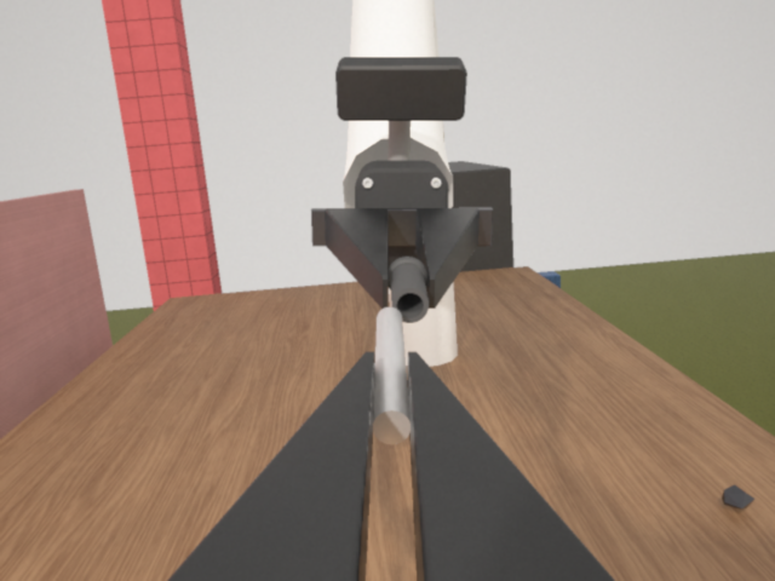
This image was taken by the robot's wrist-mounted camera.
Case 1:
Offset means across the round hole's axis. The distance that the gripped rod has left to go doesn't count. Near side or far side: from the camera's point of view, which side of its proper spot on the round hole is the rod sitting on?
Far side
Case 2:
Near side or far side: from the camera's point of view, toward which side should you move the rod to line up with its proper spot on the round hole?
Near side
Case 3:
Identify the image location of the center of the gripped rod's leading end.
(389, 319)
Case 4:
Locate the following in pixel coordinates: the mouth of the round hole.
(410, 305)
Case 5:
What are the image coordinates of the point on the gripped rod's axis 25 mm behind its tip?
(390, 351)
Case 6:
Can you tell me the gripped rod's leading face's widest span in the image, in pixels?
26
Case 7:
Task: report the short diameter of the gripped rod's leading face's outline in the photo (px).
24
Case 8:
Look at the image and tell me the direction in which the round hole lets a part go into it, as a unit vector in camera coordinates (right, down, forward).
[0.00, -0.29, 0.96]
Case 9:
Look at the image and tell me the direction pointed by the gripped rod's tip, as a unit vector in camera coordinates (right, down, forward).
[0.00, -0.29, 0.96]
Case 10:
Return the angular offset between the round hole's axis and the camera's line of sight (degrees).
18.7
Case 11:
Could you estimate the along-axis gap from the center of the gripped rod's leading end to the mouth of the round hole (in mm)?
5.6
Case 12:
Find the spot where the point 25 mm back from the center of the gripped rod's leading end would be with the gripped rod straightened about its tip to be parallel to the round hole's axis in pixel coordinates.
(389, 351)
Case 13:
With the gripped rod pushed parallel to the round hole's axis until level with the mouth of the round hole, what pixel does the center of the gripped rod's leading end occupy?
(389, 313)
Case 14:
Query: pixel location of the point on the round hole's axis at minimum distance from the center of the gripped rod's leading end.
(410, 311)
